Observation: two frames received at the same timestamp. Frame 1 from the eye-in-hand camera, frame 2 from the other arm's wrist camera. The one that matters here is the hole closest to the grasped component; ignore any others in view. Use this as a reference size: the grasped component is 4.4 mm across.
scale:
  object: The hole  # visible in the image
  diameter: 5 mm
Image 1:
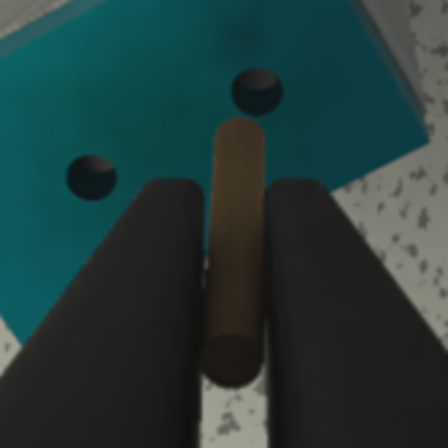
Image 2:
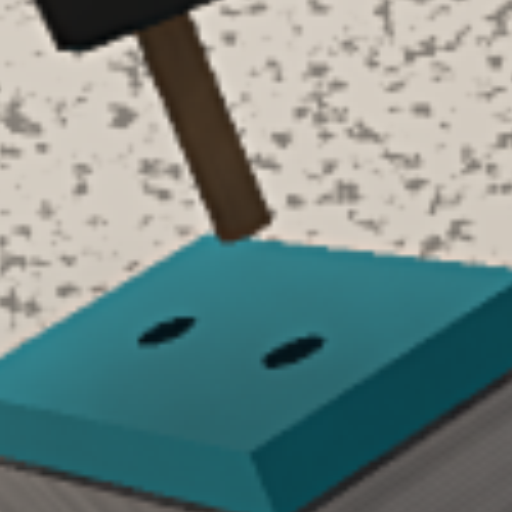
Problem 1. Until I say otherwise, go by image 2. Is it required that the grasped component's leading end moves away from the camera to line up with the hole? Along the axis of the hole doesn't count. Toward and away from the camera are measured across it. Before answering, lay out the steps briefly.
Image 2: leading end at (245, 229), hole at (293, 351)
Image 1: leading end at (239, 139), hole at (256, 92)
Let g be the gap along the axis, d the offset away from image 2's camera, and s the offset to the right in image 2
s ≈ 0.1 mm
In image 2 it looks 9.8 mm out along the axis: 0.94 g + 0.33 d = 9.8
In image 1 it looks -1.5 mm across the axis (right is positive): -1.0 d - 0.01 s = -1.5
Solving: g = 9.9 mm, d = 1.5 mm
Answer: No
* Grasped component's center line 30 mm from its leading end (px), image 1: (232, 343)
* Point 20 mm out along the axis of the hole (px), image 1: (257, 198)
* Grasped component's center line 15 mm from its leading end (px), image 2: (171, 47)
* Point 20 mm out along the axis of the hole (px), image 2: (196, 112)
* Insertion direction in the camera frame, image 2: [0.36, 0.87, 0.34]
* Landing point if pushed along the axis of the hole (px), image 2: (292, 345)
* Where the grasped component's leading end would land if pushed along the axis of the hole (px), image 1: (240, 91)
